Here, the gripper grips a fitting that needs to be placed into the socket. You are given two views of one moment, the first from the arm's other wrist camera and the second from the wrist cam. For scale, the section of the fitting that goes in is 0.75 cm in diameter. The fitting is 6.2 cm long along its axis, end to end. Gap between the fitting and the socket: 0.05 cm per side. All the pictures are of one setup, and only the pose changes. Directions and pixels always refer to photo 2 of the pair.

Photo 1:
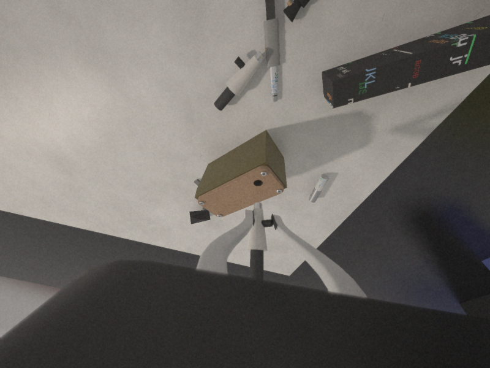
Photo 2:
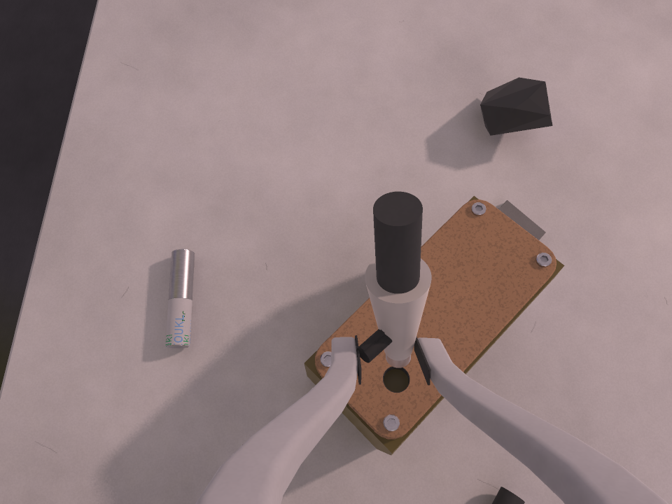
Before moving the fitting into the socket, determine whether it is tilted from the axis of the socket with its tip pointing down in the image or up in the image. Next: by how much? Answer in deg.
18 deg down
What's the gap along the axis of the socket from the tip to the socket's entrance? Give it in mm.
22.9 mm

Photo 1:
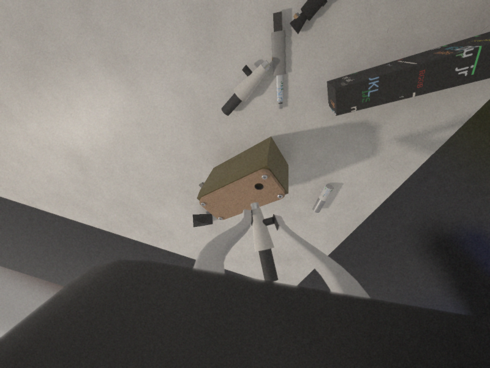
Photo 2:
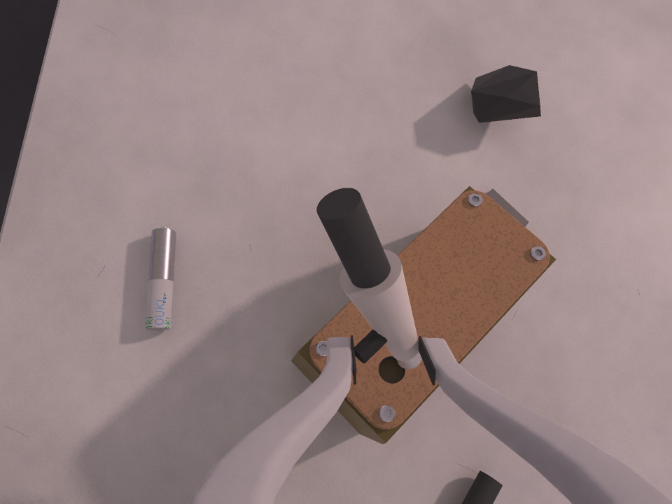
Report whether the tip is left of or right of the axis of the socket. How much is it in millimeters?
3.0 mm right
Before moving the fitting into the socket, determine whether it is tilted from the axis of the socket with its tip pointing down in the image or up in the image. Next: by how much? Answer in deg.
25 deg down
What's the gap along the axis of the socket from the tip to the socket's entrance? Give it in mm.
21.9 mm

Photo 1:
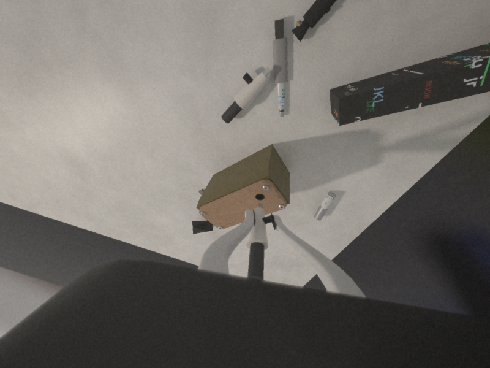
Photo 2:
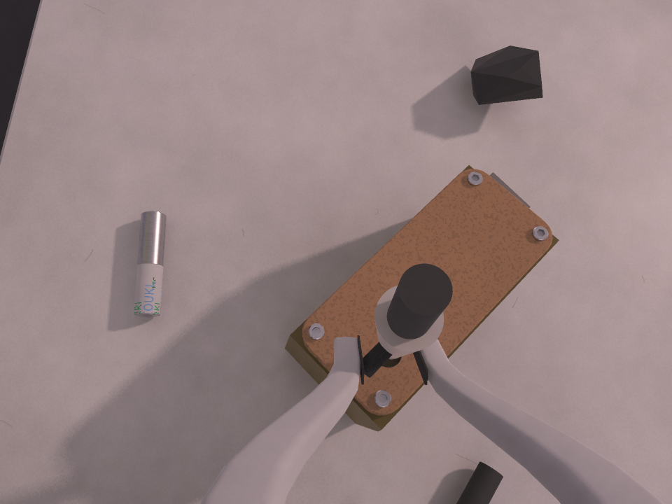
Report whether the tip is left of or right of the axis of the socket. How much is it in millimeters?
0.0 mm
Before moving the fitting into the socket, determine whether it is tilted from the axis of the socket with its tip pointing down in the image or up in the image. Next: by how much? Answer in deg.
0 deg
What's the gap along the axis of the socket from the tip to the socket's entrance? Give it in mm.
10.8 mm

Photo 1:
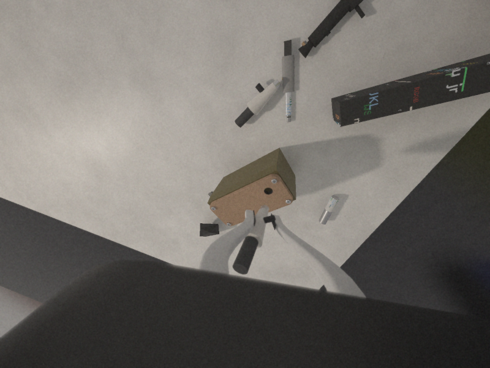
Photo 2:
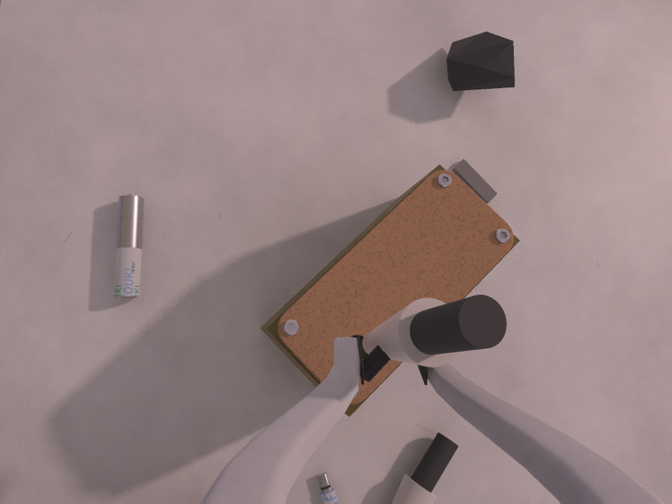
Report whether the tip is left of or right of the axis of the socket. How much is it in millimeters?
2.3 mm right
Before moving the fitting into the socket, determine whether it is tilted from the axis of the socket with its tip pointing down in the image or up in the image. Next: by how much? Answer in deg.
0 deg
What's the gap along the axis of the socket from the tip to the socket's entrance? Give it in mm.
25.7 mm
